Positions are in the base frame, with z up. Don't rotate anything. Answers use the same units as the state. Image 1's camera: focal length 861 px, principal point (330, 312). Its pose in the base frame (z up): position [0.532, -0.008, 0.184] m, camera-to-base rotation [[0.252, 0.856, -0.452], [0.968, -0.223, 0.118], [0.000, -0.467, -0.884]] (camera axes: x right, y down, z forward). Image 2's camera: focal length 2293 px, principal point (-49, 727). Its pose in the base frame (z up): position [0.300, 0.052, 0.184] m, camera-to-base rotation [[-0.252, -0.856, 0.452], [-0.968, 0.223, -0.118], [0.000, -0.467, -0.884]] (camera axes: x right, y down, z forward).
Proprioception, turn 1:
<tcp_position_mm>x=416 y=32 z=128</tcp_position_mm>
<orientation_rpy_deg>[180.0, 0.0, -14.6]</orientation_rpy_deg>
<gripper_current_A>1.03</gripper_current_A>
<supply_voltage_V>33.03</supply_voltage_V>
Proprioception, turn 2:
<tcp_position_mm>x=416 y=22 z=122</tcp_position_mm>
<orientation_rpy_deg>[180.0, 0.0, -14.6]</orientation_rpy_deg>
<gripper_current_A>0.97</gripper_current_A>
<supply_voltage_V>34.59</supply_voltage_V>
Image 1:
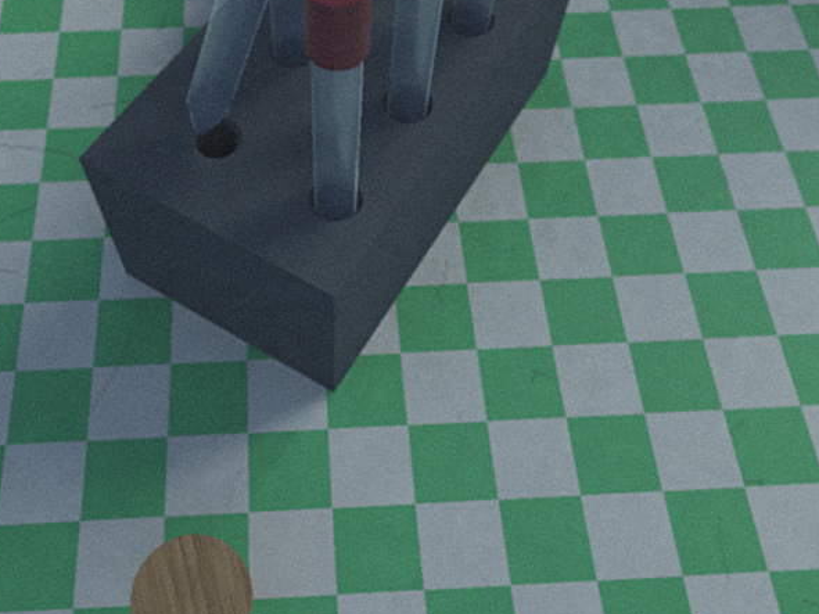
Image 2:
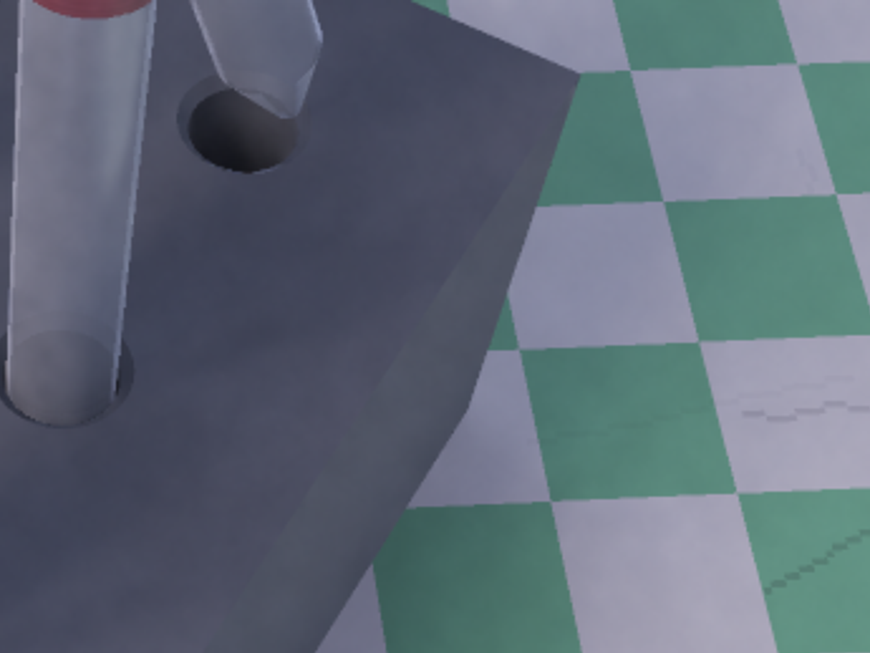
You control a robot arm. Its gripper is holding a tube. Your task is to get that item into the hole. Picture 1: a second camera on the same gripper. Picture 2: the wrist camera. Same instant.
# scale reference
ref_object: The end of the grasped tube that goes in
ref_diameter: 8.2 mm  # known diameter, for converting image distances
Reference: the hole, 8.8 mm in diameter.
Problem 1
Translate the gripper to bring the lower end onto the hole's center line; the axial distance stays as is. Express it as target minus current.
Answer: x=1 y=3 z=0
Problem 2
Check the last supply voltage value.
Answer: 34.59 V
